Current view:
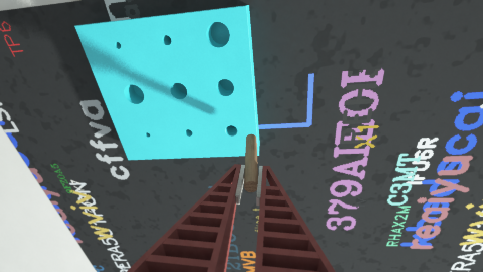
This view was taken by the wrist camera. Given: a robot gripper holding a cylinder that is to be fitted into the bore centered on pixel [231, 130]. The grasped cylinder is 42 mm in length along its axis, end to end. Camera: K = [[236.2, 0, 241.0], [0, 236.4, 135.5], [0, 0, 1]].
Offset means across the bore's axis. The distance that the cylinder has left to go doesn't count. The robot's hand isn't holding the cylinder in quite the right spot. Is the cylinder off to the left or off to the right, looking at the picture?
It's off to the right.
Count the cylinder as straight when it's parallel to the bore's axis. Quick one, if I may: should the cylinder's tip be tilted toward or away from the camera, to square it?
Toward
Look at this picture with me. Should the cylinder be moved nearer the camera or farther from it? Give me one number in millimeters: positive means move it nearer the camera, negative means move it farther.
-5 mm
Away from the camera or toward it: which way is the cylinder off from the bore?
toward
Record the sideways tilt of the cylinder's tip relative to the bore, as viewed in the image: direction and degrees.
Left, 2.9°
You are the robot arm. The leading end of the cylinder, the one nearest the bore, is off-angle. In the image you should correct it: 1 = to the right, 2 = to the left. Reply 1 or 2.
1
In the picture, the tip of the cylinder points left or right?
left
